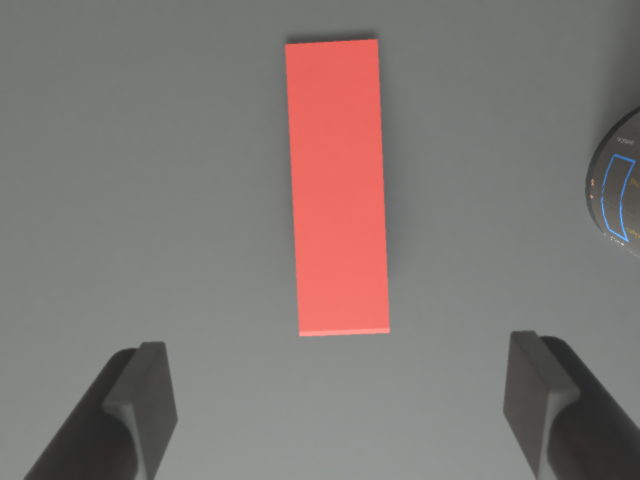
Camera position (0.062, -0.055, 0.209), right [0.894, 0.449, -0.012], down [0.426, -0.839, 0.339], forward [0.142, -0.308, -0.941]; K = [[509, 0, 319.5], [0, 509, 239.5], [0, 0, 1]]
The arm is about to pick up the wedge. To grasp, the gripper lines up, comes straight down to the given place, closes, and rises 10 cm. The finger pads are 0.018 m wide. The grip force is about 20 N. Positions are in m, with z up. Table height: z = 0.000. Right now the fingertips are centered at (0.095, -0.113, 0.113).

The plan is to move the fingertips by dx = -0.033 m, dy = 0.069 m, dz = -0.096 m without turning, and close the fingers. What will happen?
The fingers miss it, and close on air.
